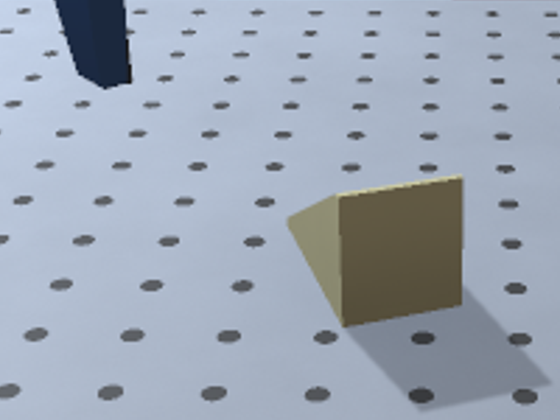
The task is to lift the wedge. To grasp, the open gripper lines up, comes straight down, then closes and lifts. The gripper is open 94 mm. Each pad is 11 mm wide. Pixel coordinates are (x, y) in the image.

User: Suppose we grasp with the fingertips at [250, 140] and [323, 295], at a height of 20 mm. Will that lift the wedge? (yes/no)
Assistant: no
